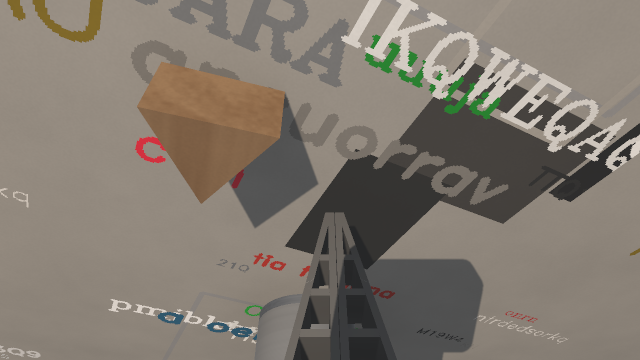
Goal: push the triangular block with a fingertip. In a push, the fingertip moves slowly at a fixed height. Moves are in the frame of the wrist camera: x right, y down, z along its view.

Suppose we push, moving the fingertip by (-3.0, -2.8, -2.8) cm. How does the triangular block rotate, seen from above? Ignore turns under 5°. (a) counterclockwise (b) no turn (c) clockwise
a

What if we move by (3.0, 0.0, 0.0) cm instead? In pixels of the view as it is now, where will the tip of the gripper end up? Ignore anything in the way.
(418, 222)

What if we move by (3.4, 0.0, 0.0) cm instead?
(429, 222)

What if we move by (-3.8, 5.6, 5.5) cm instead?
(253, 322)

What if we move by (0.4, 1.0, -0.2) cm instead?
(345, 251)
